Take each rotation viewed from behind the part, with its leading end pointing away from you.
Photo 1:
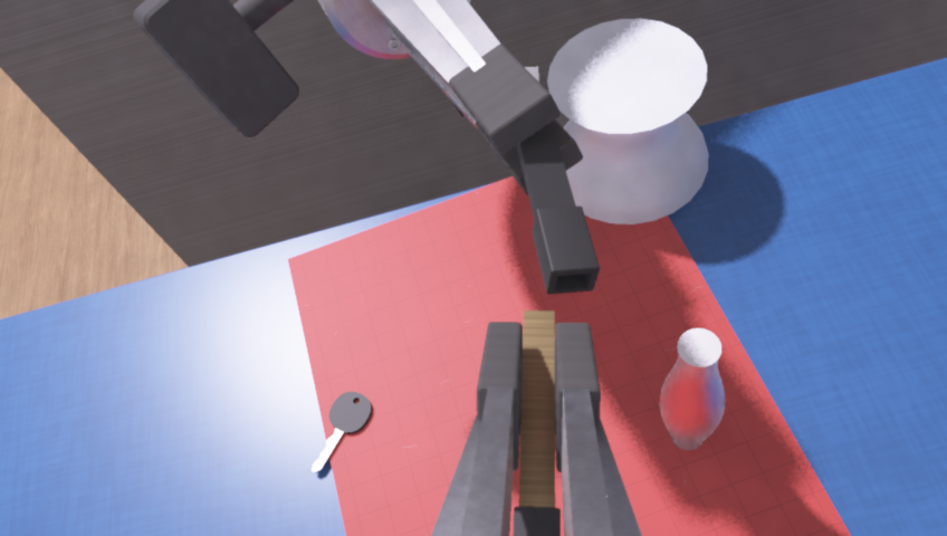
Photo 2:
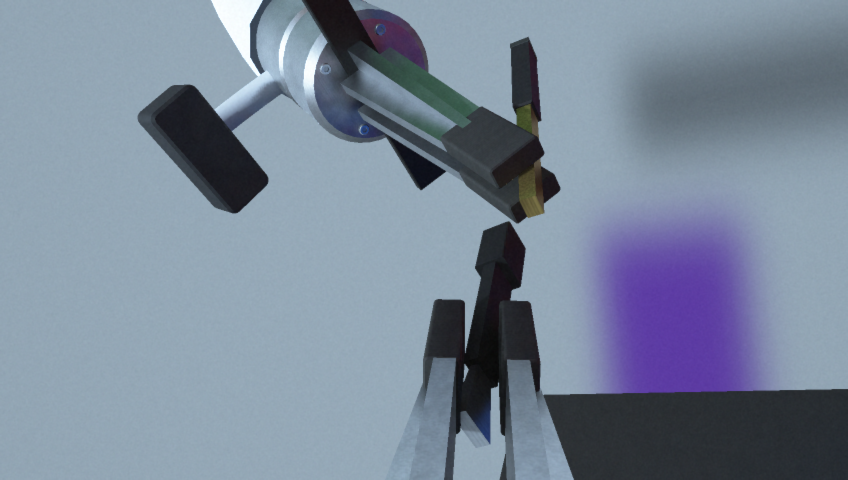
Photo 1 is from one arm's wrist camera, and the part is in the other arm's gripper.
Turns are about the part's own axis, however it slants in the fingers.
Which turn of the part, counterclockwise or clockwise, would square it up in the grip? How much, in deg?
Clockwise, 29 degrees
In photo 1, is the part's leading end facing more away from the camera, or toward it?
Toward
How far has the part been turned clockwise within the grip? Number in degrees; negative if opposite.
-29
